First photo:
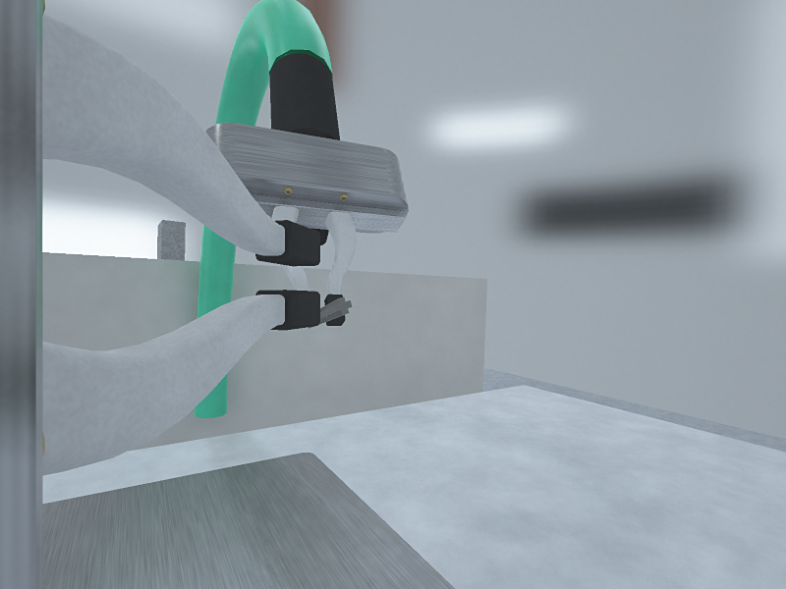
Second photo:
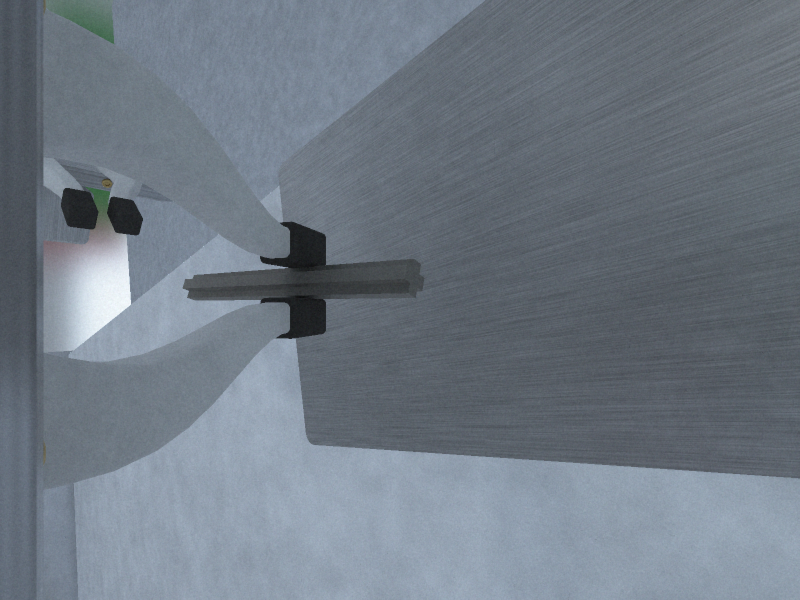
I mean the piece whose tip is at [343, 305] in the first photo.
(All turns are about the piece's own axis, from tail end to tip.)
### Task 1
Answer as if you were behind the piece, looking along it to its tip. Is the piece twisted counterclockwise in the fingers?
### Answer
no
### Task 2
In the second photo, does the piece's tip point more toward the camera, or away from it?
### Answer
away
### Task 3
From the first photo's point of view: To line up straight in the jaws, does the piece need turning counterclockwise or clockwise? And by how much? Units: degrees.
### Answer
clockwise, 17°
